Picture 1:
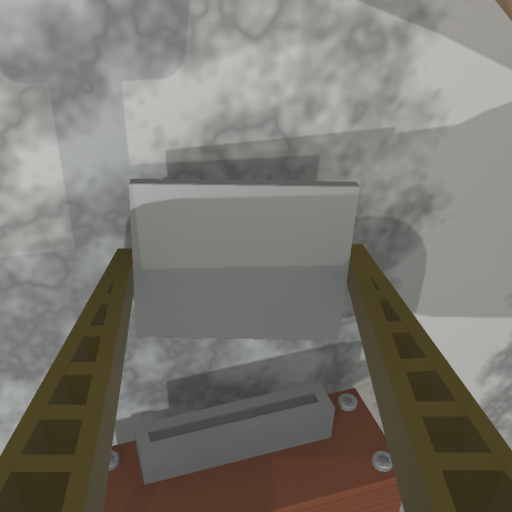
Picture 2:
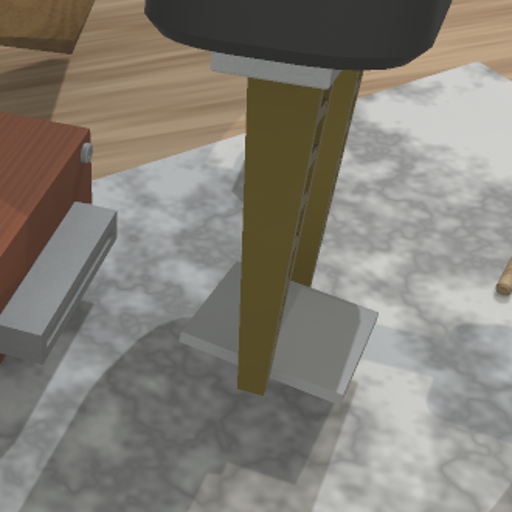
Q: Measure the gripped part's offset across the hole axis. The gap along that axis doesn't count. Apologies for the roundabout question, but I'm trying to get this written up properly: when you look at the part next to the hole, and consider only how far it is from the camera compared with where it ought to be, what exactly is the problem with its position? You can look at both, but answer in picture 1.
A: It's too close to the camera

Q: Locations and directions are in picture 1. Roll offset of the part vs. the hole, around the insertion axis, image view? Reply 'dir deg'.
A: cw 16.1

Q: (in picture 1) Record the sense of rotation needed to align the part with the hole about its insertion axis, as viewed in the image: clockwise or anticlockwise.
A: anticlockwise

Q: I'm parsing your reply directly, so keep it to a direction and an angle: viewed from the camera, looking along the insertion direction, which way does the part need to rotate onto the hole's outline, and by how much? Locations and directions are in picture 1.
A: counterclockwise 16.1°

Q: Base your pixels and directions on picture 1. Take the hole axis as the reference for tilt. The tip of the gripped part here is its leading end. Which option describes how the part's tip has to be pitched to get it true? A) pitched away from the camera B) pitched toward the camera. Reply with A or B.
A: A

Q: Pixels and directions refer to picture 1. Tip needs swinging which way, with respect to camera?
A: Away from the camera.

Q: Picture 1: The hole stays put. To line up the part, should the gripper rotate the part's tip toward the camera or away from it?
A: Rotate the tip 7.3° away from the camera.

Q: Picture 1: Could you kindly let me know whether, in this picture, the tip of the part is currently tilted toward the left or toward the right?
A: The tip is tilted toward the left.
